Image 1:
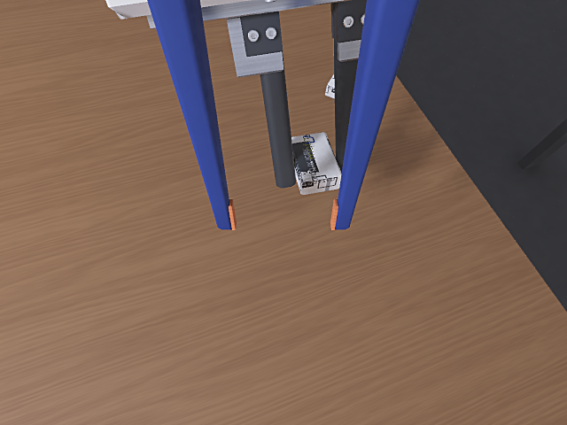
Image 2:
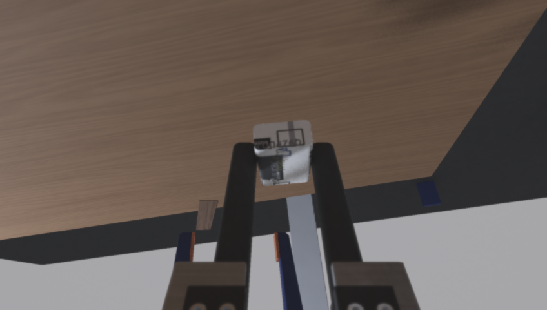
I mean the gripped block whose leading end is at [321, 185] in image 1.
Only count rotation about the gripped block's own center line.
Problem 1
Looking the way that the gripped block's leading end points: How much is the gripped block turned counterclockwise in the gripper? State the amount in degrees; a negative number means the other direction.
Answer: 4
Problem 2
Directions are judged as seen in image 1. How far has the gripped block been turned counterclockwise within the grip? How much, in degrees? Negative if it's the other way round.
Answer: -4
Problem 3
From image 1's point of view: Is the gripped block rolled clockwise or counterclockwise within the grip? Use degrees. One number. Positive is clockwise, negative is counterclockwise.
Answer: 4
